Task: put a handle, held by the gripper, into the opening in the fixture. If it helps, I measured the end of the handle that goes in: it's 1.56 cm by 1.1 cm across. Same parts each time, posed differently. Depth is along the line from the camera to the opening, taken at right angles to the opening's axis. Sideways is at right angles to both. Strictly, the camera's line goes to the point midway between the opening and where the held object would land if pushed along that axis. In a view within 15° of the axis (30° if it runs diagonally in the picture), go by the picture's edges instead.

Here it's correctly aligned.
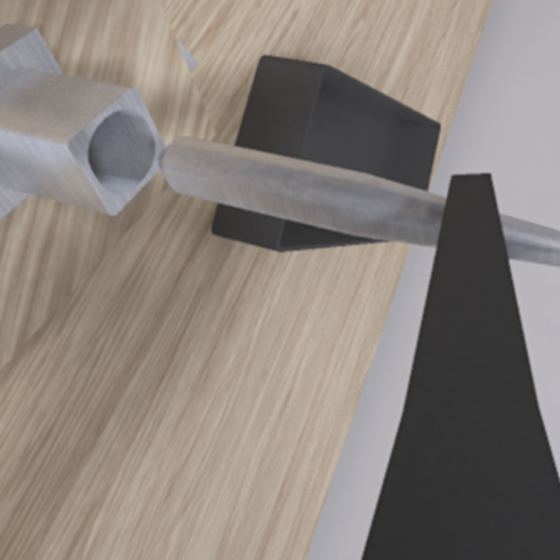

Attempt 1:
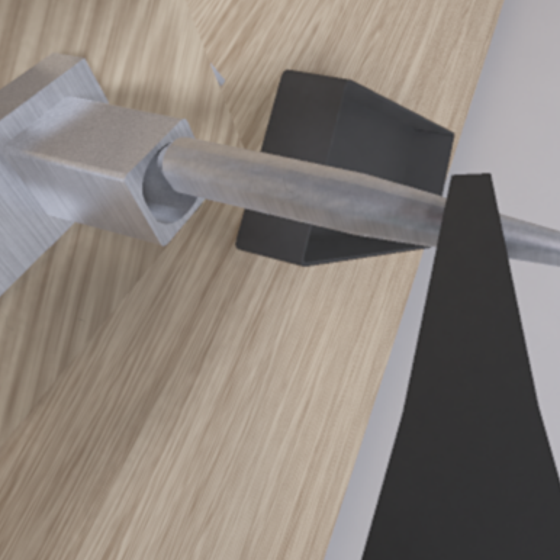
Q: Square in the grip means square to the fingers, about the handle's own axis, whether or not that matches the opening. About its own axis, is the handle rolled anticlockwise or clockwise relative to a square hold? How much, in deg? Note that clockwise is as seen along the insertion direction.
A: 4° anticlockwise
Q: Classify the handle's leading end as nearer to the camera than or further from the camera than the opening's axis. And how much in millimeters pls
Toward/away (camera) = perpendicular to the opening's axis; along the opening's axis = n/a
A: 7 mm nearer
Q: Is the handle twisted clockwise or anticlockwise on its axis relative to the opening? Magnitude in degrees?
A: 4° anticlockwise
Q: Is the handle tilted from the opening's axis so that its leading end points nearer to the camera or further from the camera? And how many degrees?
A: 0°
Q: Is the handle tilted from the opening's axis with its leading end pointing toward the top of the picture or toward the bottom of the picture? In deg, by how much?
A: 0°
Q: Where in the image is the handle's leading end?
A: (170, 161)
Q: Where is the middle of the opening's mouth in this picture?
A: (174, 182)

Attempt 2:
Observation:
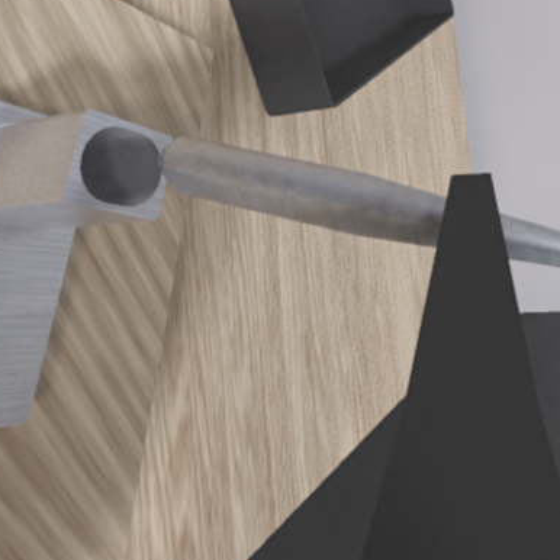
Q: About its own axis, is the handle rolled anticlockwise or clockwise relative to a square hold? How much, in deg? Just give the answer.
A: 1° clockwise
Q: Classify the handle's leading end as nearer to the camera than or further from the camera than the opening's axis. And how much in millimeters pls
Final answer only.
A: 6 mm further
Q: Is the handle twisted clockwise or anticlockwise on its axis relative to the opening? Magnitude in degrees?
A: 33° clockwise
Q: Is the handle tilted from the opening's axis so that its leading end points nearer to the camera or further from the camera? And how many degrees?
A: 3° nearer
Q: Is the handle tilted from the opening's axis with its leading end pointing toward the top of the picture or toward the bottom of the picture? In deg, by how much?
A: 17° up
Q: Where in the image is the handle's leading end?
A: (170, 161)
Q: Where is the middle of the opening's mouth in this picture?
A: (124, 166)

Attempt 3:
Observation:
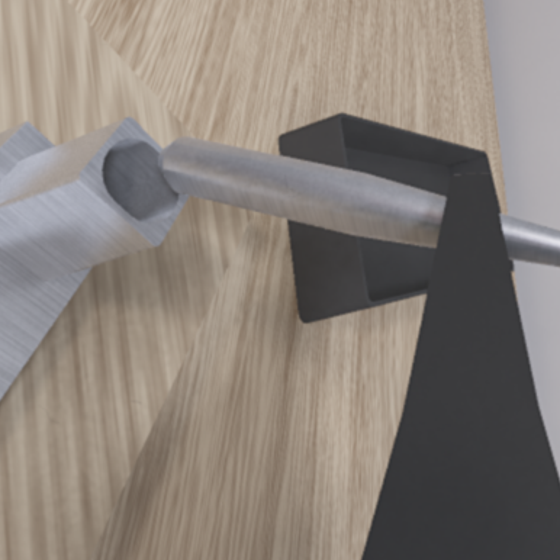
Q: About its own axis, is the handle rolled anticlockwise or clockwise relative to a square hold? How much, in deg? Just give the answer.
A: 0°
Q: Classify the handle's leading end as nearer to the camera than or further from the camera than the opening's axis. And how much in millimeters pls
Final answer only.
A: 2 mm further
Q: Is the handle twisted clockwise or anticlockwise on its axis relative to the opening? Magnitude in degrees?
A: 0°
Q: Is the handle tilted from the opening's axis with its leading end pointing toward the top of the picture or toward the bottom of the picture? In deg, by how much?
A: 27° up
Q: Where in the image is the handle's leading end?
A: (170, 161)
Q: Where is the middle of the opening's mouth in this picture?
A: (143, 180)

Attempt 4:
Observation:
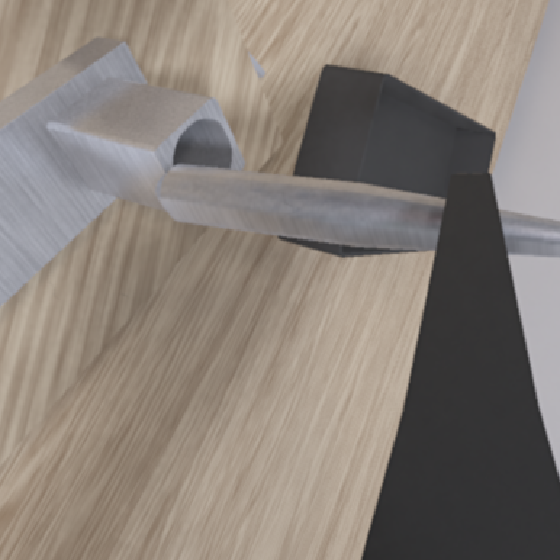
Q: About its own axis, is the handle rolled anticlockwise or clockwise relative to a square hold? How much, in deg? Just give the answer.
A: 0°
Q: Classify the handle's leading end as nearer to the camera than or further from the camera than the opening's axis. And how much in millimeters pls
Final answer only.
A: 9 mm nearer
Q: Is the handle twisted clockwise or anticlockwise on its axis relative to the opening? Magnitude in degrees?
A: 0°
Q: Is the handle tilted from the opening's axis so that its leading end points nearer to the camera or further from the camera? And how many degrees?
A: 3° nearer
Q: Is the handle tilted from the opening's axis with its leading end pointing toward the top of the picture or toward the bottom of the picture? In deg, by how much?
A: 7° down
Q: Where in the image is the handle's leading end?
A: (168, 191)
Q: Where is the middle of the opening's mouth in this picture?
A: (204, 158)

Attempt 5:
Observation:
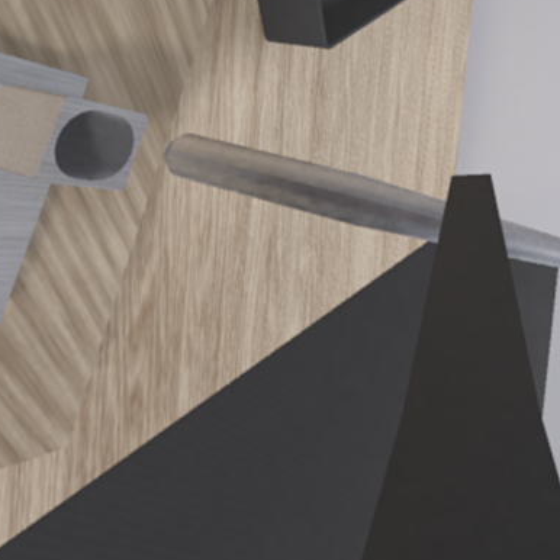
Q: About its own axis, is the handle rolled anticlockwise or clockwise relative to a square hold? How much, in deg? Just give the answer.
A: 31° anticlockwise
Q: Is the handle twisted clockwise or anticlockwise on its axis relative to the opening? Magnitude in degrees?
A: 7° clockwise
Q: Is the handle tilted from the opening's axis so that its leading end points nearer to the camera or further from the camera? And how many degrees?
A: 3° nearer
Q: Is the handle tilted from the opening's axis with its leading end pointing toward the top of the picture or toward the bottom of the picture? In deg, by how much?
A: 2° up
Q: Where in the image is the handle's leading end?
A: (178, 153)
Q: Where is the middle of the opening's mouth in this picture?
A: (96, 145)

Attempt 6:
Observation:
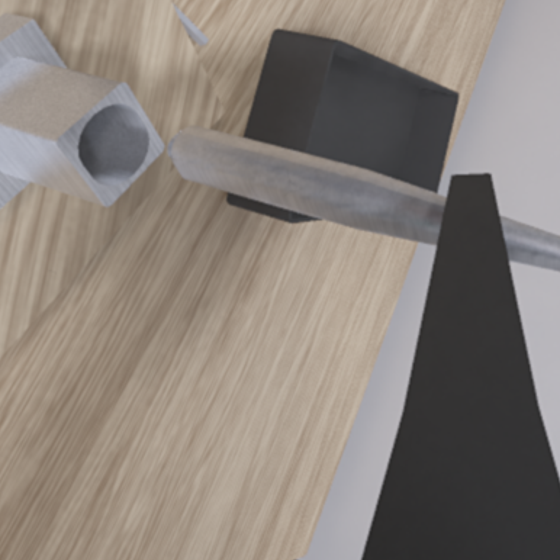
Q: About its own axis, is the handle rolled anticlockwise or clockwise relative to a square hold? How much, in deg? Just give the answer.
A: 4° anticlockwise
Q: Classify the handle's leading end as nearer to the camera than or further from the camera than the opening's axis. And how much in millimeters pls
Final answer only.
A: 2 mm further
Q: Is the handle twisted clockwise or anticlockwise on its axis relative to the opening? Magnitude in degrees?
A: 0°
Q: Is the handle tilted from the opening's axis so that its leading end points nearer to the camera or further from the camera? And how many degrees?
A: 0°
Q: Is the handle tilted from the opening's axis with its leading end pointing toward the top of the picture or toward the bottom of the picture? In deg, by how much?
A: 0°
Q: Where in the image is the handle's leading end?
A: (179, 149)
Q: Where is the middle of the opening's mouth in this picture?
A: (115, 144)

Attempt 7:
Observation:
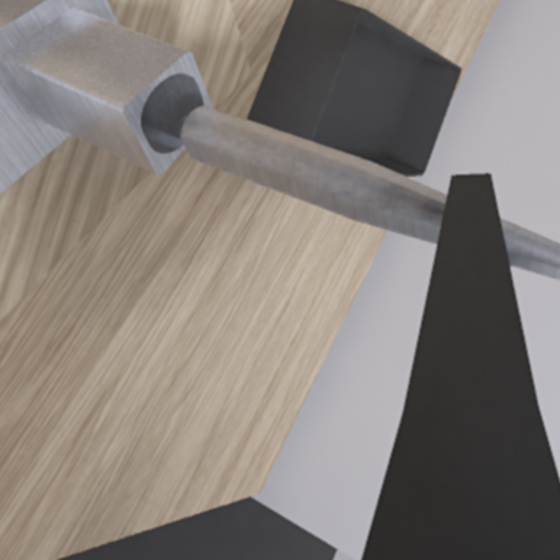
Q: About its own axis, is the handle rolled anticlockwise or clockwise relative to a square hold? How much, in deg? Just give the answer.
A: 0°
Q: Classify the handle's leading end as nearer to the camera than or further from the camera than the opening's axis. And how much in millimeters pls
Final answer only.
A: 4 mm further
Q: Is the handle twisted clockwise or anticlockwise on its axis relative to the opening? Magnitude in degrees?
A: 5° clockwise
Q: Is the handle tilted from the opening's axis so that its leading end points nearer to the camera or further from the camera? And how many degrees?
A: 6° further
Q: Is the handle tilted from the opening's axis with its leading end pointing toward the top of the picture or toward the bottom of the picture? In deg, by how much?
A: 3° down
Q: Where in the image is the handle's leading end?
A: (190, 129)
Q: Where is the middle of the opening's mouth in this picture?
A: (174, 113)
